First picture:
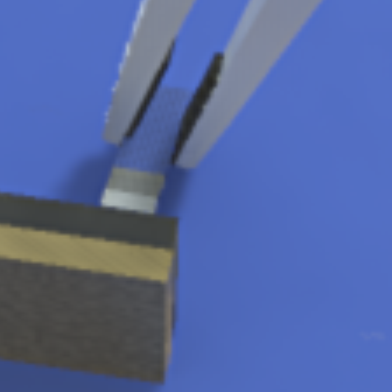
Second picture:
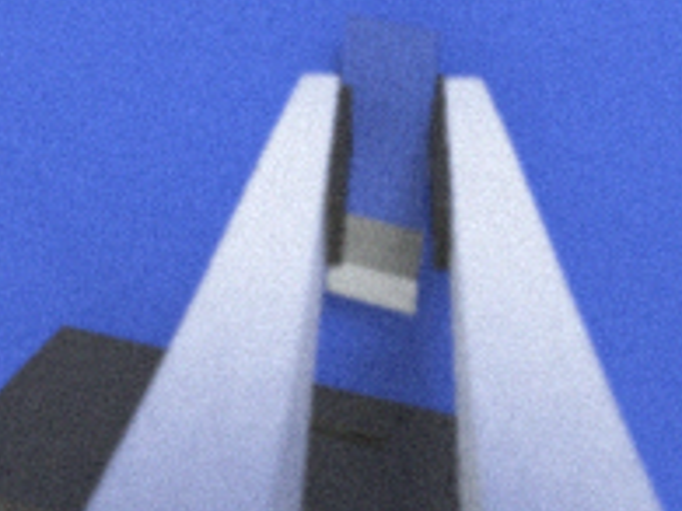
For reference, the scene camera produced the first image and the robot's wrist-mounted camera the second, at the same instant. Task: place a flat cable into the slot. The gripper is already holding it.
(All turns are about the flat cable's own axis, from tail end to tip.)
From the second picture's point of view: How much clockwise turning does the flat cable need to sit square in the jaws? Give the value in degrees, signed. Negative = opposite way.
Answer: -19
